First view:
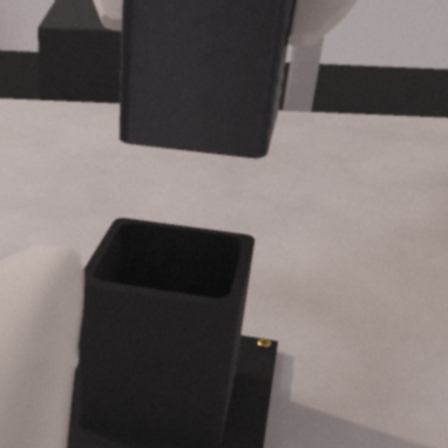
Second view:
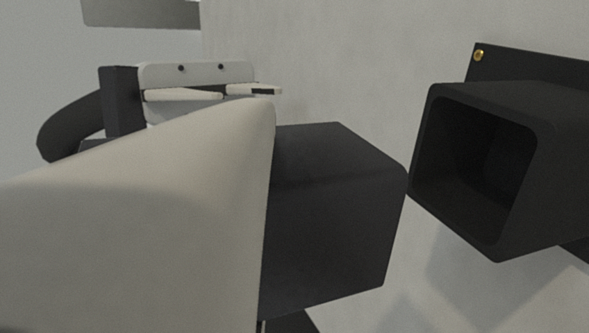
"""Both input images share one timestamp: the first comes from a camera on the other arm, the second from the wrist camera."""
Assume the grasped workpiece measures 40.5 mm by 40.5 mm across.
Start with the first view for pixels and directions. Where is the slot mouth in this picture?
(171, 257)
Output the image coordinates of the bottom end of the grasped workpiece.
(201, 128)
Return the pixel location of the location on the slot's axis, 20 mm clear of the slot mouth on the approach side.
(175, 199)
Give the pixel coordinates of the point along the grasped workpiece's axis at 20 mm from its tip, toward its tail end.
(208, 54)
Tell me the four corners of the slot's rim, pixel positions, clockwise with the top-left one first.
(123, 221), (244, 237), (228, 300), (89, 279)
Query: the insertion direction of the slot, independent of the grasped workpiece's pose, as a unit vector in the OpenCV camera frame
[-0.03, 0.81, 0.58]
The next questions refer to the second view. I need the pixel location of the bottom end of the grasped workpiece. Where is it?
(356, 199)
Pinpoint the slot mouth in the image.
(461, 167)
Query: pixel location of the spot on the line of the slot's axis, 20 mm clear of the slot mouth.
(417, 174)
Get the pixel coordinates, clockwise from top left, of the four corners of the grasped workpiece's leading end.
(334, 118), (413, 171), (382, 292), (322, 216)
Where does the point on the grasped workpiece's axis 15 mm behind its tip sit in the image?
(314, 206)
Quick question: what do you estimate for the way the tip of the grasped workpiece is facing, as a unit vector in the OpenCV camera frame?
[0.92, -0.11, 0.37]
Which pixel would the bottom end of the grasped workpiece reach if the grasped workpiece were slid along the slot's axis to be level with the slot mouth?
(457, 182)
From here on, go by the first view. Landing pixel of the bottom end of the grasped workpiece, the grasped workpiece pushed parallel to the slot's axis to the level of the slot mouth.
(189, 259)
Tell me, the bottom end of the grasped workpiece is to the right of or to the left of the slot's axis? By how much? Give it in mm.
5.9 mm right
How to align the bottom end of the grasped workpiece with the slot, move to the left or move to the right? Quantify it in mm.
5.9 mm left
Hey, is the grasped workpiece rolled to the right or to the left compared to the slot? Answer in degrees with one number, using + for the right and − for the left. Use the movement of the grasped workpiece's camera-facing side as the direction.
0.0
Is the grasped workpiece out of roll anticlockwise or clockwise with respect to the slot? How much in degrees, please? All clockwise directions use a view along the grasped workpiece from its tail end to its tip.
0.0°
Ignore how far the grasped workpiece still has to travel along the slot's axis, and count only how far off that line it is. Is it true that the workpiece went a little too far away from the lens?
No
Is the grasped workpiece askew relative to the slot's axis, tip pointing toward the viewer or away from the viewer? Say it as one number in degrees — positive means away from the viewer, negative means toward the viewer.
0.0
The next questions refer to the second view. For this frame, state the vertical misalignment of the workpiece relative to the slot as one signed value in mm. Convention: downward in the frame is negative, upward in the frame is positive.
-4.9 mm
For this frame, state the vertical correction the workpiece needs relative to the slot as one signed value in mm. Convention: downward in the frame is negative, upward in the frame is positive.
+4.9 mm
